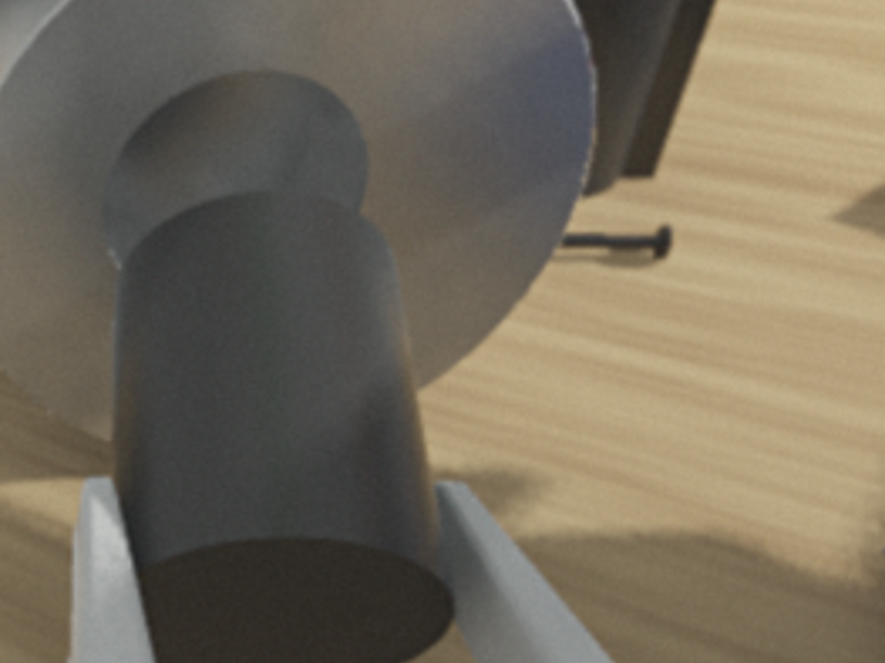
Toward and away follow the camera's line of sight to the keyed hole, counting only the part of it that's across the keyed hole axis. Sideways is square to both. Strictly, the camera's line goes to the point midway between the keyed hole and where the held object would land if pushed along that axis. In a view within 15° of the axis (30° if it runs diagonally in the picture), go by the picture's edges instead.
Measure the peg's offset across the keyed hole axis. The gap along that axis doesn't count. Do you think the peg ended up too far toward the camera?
No

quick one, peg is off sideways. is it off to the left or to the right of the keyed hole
to the left

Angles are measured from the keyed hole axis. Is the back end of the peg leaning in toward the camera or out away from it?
away

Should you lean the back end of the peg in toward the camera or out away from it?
toward

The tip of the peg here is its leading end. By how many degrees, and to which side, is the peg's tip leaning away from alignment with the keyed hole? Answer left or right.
14 degrees, right

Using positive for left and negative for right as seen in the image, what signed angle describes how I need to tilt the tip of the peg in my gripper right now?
14°

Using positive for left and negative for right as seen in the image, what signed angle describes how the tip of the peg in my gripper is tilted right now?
-14°

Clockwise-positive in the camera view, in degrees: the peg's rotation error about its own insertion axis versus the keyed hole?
7°

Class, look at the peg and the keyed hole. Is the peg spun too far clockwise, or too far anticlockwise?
clockwise
